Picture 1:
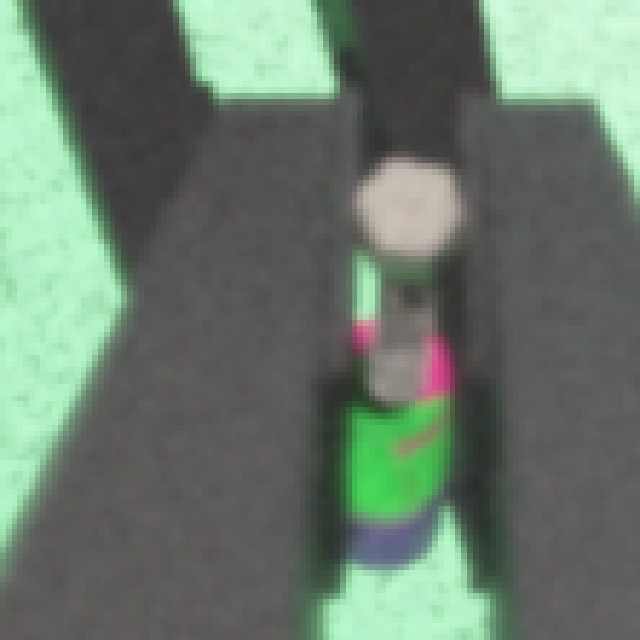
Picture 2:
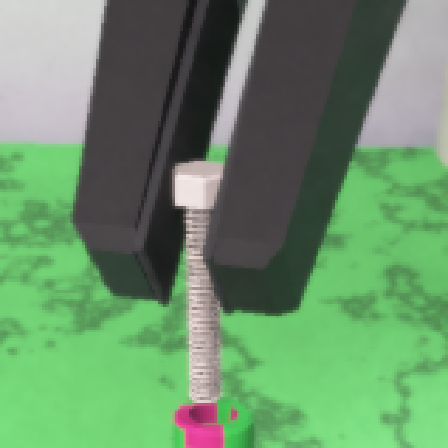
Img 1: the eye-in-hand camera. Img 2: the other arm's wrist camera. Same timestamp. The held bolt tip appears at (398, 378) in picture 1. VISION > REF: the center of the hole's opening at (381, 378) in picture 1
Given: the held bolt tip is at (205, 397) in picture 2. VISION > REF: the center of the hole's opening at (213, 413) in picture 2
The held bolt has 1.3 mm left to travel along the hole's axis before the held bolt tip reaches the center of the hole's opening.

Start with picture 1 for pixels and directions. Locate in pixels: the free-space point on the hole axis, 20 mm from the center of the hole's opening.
(378, 219)

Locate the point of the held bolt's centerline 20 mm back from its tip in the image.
(409, 218)

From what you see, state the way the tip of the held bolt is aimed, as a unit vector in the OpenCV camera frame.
[-0.04, 0.39, 0.92]

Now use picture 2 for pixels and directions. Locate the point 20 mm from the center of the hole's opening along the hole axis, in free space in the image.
(216, 196)

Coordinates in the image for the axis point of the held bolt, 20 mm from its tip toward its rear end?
(201, 177)

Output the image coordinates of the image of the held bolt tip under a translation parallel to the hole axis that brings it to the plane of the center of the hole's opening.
(205, 409)

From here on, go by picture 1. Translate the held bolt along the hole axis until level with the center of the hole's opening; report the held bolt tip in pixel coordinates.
(398, 386)

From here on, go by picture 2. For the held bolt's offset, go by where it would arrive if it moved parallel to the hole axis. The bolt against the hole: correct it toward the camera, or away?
toward the camera

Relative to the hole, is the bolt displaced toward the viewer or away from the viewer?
Away from the viewer

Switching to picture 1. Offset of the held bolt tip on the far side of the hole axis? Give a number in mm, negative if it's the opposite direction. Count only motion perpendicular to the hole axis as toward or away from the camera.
-0.5
